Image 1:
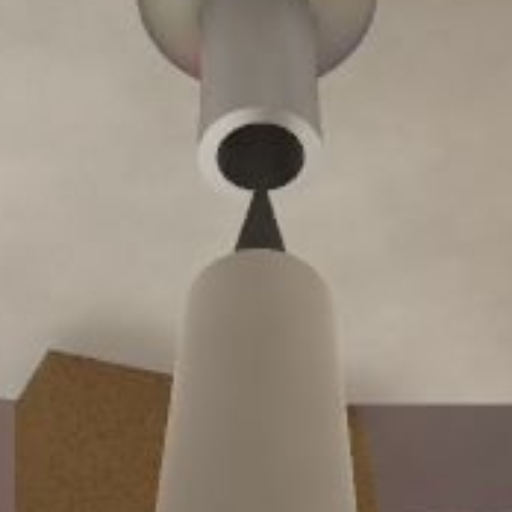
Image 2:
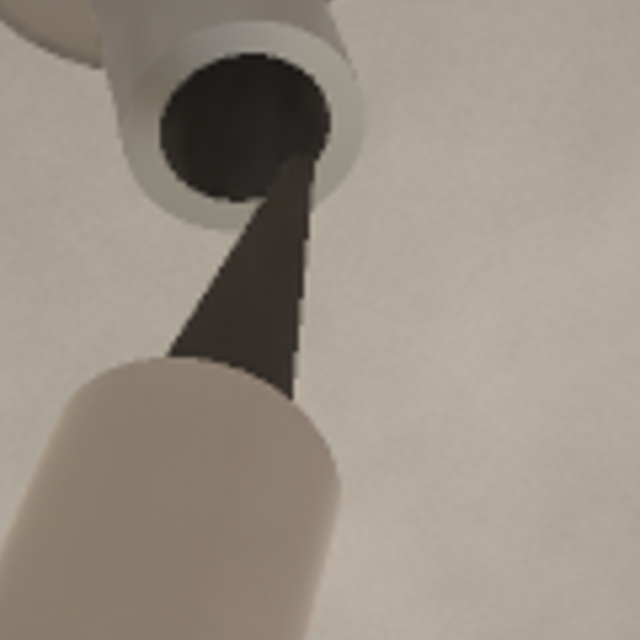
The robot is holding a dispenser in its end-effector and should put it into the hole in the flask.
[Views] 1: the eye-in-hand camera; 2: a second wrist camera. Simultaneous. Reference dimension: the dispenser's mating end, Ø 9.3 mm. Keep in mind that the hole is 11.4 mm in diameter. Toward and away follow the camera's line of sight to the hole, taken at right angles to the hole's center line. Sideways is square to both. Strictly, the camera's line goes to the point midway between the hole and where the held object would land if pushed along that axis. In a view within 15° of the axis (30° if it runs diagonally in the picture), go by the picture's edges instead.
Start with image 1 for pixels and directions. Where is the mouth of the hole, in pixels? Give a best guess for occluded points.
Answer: [260, 157]

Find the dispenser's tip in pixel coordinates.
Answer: [260, 194]

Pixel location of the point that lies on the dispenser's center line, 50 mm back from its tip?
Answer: [258, 390]

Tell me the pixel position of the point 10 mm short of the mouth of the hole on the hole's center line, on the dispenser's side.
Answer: [261, 208]

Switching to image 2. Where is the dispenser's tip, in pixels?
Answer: [300, 164]

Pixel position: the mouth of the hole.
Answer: [245, 129]

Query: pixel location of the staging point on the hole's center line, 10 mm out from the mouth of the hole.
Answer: [270, 211]

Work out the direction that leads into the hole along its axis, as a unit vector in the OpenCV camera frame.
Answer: [-0.01, -0.69, 0.72]

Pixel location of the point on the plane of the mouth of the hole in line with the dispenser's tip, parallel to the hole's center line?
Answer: [290, 135]

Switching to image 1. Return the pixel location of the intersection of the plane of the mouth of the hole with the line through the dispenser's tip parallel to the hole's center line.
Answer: [260, 176]

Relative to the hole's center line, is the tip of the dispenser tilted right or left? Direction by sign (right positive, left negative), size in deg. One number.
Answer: 0.6

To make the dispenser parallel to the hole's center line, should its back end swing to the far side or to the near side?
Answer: Far side

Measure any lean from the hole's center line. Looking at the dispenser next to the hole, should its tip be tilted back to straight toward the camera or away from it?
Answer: Its tip should be tilted back toward the camera.

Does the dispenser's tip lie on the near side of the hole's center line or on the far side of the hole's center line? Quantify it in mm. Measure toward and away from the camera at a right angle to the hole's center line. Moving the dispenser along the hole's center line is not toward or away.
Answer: Far side, 3 mm

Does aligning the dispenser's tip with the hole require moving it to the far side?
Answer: No

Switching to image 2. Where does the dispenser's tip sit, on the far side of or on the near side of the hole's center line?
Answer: Far side

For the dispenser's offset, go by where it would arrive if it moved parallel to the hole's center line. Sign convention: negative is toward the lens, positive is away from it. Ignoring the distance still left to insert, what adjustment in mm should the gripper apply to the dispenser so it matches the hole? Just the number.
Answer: -2
